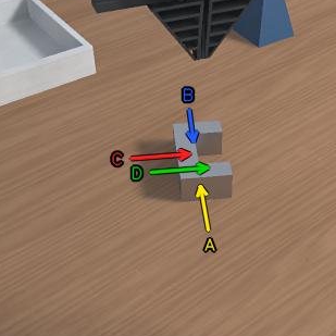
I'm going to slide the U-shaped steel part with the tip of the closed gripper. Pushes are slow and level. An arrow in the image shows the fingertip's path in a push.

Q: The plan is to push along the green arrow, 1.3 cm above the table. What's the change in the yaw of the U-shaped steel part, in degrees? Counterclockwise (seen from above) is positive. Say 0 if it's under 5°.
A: 39
